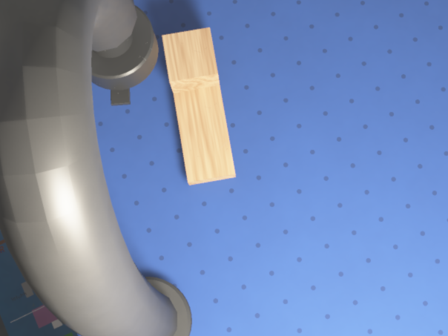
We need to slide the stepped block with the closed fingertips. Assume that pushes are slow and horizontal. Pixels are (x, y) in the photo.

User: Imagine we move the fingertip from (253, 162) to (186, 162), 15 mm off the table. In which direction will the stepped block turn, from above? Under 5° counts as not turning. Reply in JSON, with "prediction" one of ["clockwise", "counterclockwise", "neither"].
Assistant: {"prediction": "clockwise"}
